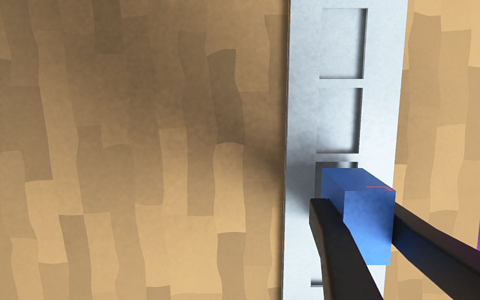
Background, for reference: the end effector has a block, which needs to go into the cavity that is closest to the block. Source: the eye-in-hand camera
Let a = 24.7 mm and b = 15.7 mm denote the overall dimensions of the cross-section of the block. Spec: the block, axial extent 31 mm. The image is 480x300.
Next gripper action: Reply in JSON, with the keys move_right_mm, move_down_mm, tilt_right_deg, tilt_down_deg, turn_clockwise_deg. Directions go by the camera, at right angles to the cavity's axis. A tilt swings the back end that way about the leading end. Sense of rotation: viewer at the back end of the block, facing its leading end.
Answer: {"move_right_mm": -0.2, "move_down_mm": 0.0, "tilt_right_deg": 0, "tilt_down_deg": 0, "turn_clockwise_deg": 0}

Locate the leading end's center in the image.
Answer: (340, 198)

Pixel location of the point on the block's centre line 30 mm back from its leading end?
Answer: (367, 228)

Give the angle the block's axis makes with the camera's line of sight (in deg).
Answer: 24°

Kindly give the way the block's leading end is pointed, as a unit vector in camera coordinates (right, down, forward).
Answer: [0.00, -0.19, 0.98]

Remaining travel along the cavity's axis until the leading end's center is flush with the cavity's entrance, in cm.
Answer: 0.72 cm

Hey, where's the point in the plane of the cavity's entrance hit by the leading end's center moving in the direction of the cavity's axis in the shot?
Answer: (335, 192)

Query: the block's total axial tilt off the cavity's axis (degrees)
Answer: 0°
